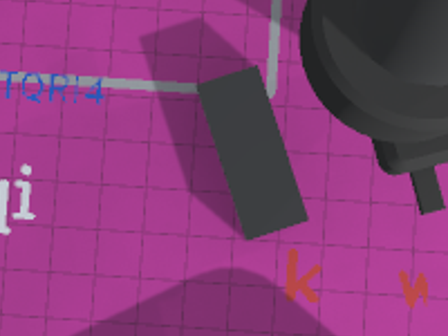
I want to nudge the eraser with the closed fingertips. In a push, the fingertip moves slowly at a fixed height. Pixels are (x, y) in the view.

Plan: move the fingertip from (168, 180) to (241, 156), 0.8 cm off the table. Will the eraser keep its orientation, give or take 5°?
Yes.
